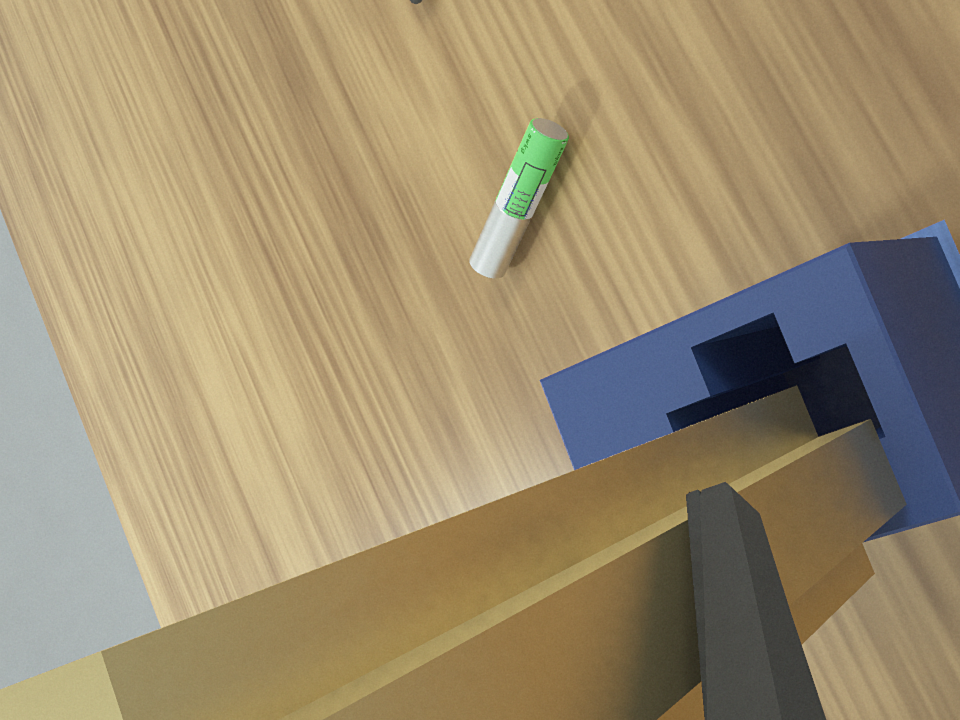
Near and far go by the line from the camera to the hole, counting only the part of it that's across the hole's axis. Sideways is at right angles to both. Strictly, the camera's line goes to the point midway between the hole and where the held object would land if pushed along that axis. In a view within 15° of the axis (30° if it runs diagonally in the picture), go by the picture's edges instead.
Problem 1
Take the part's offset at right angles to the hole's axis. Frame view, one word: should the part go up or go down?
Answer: up
